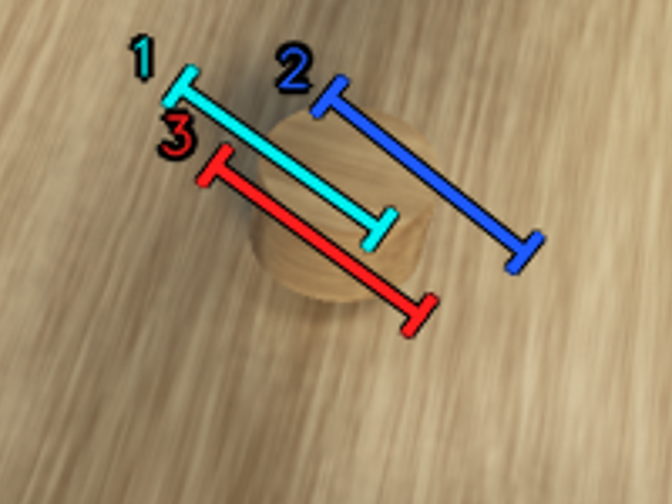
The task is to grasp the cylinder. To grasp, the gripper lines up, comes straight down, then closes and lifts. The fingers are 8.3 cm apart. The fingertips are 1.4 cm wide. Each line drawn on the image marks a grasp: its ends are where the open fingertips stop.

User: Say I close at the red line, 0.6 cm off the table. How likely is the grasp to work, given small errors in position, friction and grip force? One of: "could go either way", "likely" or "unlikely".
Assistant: likely
